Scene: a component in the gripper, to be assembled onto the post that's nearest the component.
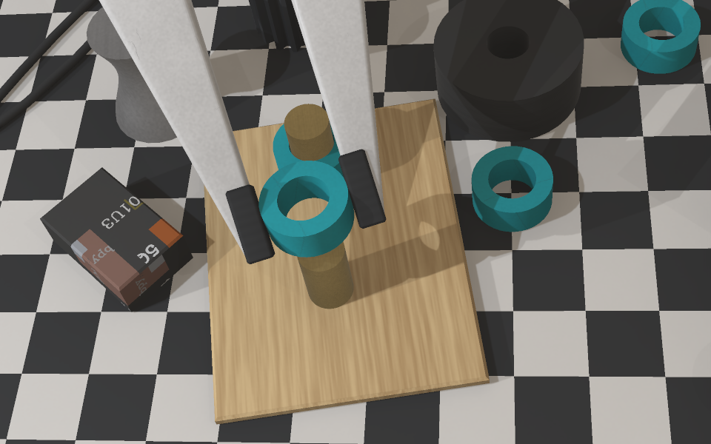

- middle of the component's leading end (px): (310, 219)
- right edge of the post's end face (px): (344, 244)
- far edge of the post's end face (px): (315, 230)
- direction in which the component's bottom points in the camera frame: [0.16, 0.53, 0.84]
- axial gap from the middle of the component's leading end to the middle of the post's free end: 8.1 mm
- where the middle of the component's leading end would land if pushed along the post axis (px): (315, 238)
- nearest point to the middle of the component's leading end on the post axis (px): (315, 232)
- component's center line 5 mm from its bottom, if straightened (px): (307, 207)

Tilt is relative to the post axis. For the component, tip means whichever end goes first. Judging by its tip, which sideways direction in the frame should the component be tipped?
Left

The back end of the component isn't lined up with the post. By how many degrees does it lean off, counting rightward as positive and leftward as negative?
-2°

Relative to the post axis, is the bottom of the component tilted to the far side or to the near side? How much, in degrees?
0 deg

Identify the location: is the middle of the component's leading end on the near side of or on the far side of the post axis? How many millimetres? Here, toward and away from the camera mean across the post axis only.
3.7 mm to the far side

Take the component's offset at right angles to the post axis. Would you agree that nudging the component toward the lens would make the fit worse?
No
